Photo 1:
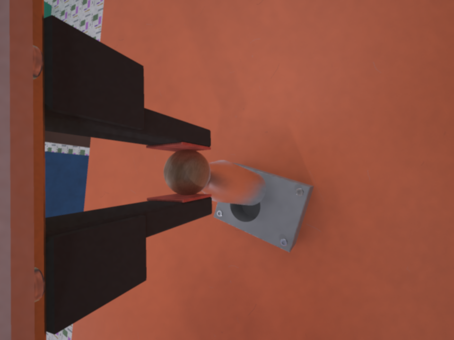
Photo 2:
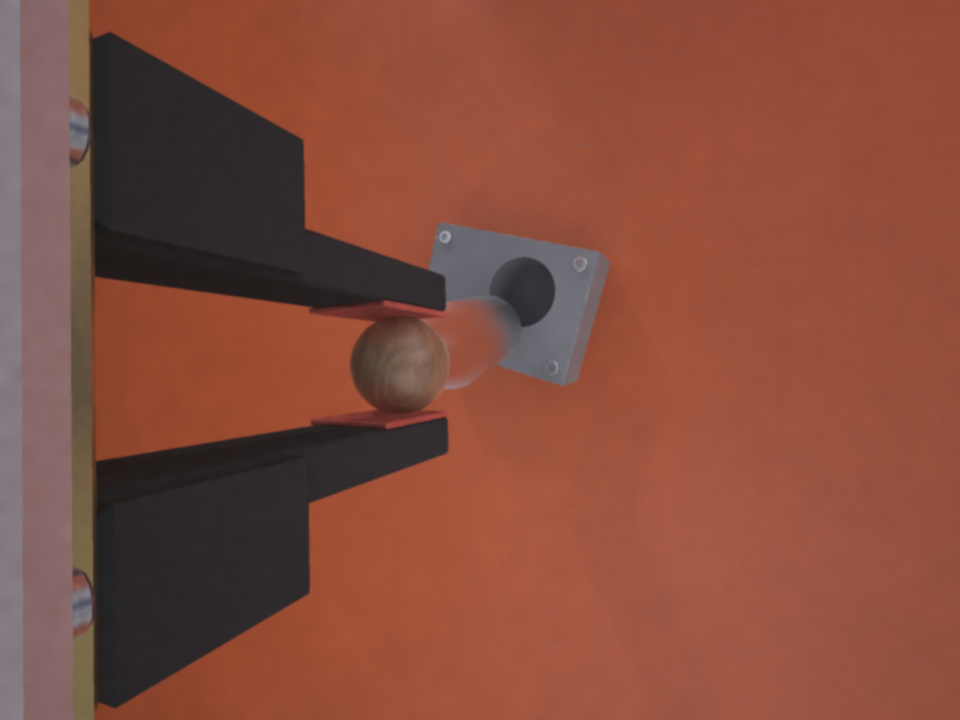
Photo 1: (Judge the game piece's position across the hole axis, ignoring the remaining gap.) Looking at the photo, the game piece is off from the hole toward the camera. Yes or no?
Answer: Yes

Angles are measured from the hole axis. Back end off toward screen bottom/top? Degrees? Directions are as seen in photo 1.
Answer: Toward screen top, 10°

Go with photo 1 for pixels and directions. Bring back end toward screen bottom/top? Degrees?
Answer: Toward screen bottom, 10°

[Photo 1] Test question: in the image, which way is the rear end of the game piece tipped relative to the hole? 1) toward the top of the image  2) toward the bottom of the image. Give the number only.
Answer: 1

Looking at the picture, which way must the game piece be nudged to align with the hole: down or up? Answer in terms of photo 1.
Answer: Down

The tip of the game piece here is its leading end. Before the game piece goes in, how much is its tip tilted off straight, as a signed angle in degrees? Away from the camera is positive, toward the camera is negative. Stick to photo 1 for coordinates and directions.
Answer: -4°
